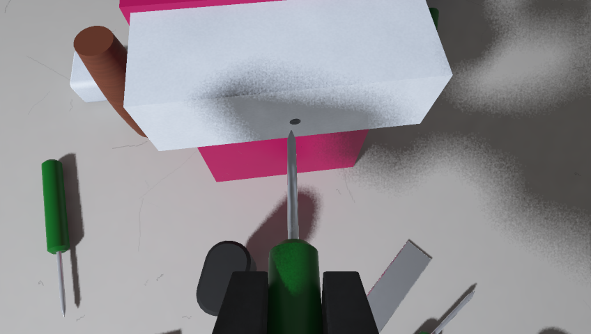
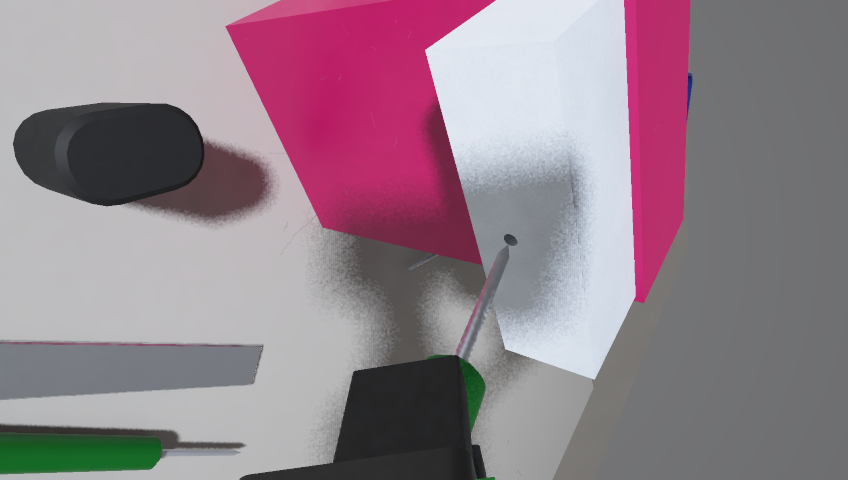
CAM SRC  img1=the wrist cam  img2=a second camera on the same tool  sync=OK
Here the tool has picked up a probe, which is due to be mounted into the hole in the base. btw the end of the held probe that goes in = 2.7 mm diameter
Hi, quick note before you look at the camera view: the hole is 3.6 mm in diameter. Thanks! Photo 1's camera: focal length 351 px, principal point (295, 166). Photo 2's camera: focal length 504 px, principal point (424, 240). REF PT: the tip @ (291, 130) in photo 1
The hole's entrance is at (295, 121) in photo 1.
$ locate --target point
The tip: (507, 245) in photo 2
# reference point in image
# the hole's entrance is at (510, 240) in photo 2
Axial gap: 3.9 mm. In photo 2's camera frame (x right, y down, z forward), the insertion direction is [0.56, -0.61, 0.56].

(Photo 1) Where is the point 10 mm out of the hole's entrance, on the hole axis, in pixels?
(299, 149)
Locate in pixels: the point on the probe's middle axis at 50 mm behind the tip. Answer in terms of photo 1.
(294, 291)
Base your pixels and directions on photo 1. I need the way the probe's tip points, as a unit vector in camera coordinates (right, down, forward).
[-0.02, -0.78, 0.62]
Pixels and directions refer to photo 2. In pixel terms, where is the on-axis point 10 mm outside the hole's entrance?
(490, 266)
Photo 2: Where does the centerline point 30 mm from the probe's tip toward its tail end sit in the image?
(470, 335)
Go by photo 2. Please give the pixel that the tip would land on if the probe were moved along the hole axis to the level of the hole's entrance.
(515, 235)
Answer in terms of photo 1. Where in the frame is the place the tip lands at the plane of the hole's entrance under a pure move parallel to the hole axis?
(289, 119)
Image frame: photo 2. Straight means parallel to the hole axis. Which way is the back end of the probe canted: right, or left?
It's canted right.
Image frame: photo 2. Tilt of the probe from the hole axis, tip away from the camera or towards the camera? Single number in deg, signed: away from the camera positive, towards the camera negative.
14.3
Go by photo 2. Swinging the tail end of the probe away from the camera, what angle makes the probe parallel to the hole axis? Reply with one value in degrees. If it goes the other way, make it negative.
14.3
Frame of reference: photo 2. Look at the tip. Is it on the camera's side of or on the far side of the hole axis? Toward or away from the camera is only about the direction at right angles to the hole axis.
camera's side
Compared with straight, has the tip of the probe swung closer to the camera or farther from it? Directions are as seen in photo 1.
farther
